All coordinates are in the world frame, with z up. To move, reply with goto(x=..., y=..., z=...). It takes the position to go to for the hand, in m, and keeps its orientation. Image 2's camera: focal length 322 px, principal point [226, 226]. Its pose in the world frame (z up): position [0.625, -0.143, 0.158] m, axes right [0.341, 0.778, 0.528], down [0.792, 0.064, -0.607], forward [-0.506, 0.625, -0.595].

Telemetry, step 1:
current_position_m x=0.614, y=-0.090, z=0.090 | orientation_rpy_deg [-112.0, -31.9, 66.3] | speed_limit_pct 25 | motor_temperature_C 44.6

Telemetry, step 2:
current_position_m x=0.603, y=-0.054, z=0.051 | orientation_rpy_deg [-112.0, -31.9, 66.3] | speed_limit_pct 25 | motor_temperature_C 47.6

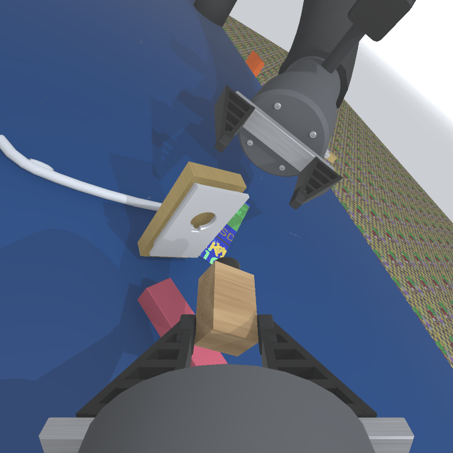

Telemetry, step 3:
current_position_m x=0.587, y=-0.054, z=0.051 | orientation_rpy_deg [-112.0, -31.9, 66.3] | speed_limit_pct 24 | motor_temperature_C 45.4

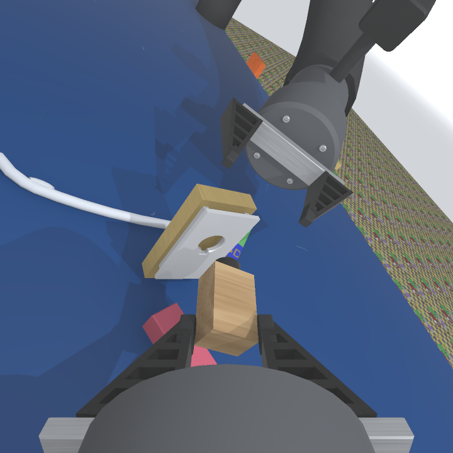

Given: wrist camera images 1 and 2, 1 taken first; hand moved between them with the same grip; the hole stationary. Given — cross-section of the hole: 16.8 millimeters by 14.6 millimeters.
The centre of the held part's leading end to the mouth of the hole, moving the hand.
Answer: goto(x=0.571, y=-0.053, z=0.046)
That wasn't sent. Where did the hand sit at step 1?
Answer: x=0.614, y=-0.090, z=0.090
